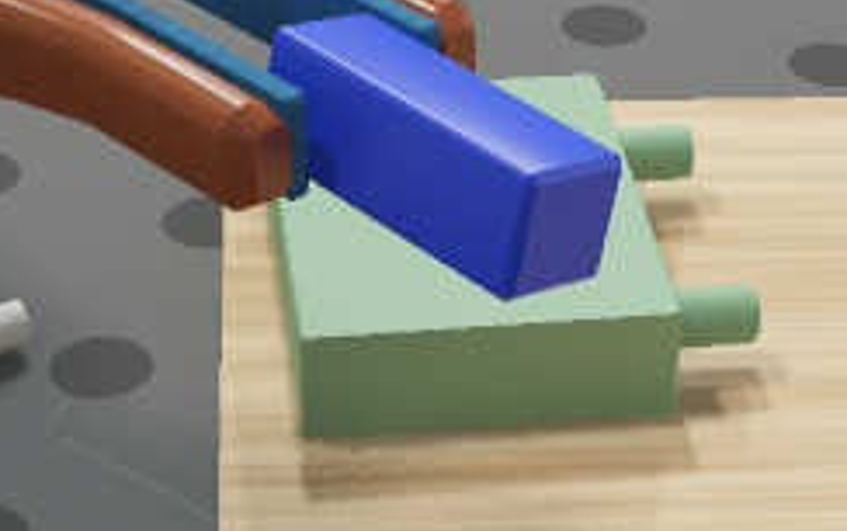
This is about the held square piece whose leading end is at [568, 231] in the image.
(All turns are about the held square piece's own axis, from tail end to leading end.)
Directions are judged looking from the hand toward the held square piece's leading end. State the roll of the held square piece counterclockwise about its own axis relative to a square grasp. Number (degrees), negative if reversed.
15

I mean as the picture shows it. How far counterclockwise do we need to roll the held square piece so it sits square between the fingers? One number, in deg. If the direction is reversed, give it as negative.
15

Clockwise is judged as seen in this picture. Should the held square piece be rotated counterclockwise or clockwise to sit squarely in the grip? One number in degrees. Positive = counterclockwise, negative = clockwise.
15

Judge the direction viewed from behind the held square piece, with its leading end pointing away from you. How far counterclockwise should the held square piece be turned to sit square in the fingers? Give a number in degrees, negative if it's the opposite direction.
-15
